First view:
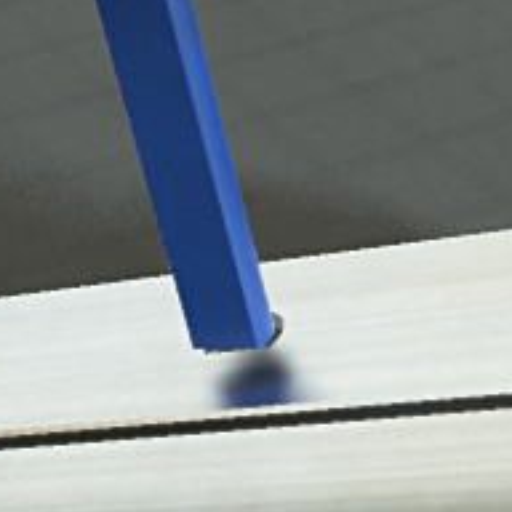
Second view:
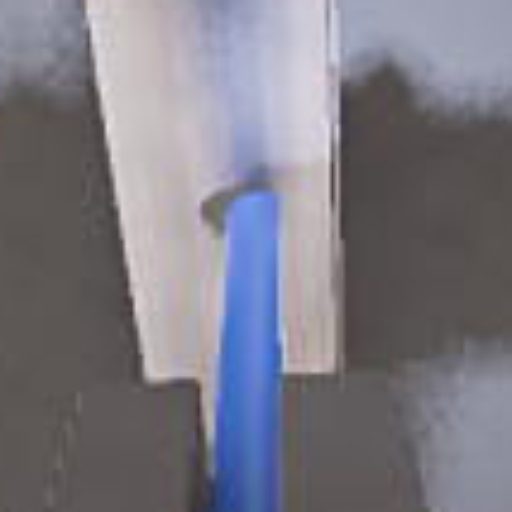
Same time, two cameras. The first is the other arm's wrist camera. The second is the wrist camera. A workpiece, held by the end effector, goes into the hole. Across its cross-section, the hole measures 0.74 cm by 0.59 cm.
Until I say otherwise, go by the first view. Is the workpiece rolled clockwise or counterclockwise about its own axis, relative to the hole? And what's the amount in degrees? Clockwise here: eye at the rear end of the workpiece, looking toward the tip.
0°

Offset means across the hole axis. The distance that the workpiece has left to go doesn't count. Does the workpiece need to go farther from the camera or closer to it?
Farther from the camera, by 3.0 mm.

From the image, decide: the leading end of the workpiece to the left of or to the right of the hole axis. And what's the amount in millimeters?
0.8 mm left

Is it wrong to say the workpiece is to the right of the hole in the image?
Yes

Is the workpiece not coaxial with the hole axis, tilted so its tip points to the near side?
No

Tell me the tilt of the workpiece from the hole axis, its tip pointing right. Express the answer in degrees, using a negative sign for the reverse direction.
-6

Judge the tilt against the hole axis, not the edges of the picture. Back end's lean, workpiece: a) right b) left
a

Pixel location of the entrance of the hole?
(243, 336)

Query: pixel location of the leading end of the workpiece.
(233, 336)

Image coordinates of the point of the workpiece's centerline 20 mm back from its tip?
(177, 126)

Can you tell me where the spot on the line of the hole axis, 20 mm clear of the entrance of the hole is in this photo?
(162, 137)

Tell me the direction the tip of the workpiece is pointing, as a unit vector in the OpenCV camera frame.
[0.24, 0.91, 0.34]

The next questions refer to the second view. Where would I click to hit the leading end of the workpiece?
(261, 220)

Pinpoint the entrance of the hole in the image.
(233, 216)

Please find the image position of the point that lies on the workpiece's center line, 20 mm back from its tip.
(259, 337)

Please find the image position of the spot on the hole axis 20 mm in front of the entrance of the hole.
(235, 349)

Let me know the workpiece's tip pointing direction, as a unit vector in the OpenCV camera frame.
[-0.03, -0.52, 0.85]

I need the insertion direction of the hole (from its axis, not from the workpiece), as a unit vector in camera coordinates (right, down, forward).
[-0.06, -0.61, 0.79]

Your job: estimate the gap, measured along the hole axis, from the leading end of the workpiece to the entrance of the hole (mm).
2.0

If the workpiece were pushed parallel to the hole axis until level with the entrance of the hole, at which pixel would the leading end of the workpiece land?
(260, 208)

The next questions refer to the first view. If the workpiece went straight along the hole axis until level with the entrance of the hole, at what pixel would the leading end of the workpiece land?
(241, 355)

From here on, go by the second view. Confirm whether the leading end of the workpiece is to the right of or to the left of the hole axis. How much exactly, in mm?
3.0 mm right
